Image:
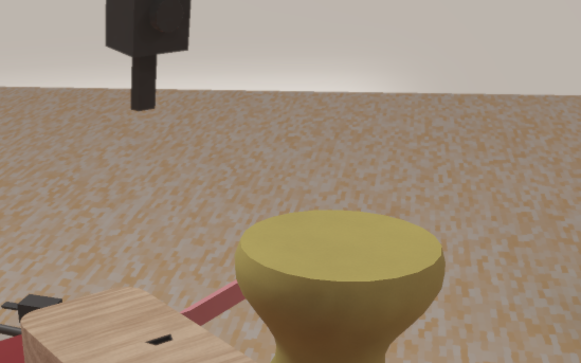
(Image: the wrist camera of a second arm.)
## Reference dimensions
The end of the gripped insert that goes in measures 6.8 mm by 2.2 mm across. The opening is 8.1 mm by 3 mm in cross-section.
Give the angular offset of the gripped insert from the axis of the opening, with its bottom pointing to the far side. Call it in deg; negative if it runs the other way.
4
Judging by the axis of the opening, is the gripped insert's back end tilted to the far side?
No
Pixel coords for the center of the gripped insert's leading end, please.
[144, 109]
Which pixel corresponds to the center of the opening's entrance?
[161, 340]
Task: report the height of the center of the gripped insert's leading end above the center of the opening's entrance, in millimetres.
65.4 mm
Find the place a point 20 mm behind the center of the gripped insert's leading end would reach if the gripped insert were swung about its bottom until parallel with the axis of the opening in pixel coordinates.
[141, 24]
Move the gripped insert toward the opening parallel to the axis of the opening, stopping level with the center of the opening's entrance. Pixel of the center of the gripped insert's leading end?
[151, 341]
